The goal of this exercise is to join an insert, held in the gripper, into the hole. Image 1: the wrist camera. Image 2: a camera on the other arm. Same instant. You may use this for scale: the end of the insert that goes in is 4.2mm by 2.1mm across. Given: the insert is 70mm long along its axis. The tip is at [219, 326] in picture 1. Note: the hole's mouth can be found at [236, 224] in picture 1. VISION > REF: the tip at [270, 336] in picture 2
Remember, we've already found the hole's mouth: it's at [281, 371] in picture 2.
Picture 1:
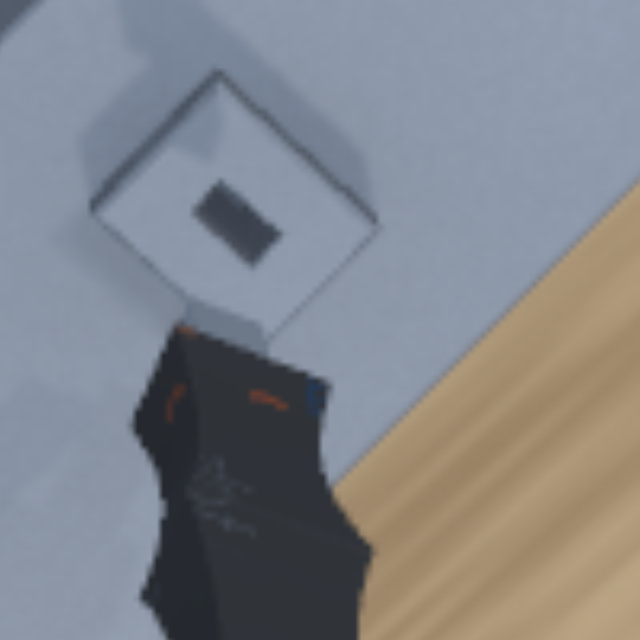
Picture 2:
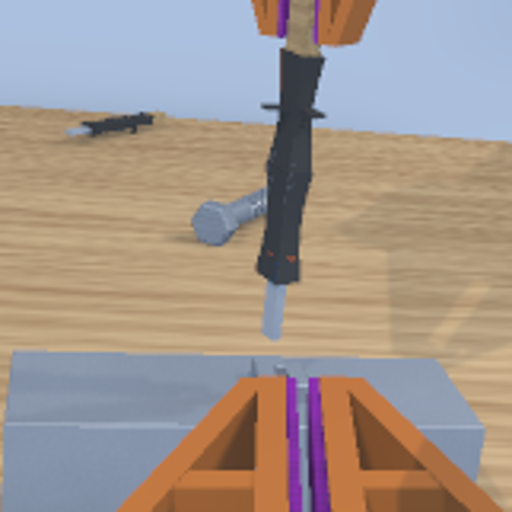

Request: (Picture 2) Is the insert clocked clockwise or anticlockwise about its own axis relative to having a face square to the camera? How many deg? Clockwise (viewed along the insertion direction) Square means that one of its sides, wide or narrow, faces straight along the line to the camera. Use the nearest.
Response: Hard to tell from this view: probably between 9° clockwise and 63° anticlockwise. I'd look again from closer, or from another side.
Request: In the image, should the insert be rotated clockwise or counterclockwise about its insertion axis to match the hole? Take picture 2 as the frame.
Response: clockwise
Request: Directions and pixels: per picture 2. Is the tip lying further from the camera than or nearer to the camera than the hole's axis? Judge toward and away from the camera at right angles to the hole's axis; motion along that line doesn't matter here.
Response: nearer
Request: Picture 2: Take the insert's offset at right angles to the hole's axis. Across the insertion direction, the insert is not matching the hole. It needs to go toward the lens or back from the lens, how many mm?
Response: Back from the lens, 2.1 mm.
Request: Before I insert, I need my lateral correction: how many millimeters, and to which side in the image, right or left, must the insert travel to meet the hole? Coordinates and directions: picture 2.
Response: 3.0 mm, right
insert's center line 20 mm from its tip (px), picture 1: [237, 450]
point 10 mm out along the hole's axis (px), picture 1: [243, 272]
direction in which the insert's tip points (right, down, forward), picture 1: [-0.04, -0.31, 0.95]
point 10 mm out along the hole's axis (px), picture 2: [286, 327]
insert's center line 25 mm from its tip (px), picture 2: [283, 221]
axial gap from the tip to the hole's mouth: 8.6 mm
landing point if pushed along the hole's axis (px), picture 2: [266, 374]
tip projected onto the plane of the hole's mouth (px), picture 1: [213, 283]
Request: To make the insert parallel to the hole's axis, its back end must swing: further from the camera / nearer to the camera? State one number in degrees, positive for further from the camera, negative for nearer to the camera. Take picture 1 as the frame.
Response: -1
